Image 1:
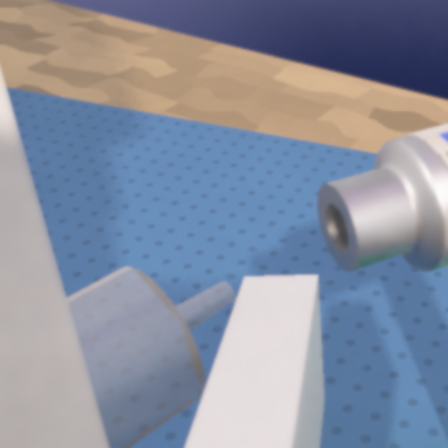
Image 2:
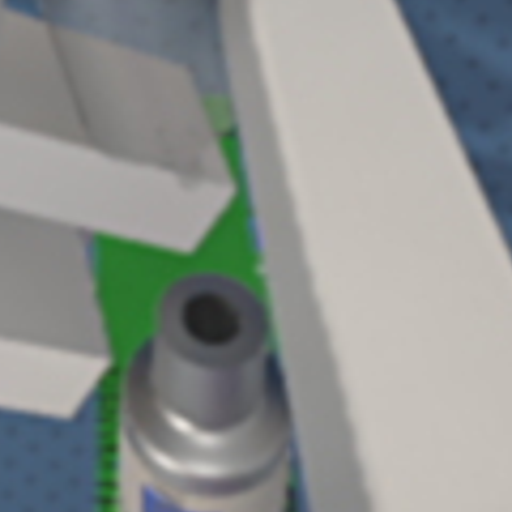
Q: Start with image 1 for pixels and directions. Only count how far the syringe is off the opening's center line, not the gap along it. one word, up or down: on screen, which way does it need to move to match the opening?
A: up
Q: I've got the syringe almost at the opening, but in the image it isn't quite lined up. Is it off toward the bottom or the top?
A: bottom
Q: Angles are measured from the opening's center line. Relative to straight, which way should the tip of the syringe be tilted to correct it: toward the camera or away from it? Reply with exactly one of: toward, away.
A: toward
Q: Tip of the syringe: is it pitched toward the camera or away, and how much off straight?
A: Away, 13.0°
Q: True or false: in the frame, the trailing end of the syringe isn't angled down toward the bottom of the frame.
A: False
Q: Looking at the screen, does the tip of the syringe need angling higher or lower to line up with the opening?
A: Lower
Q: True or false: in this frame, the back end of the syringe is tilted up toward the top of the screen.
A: False
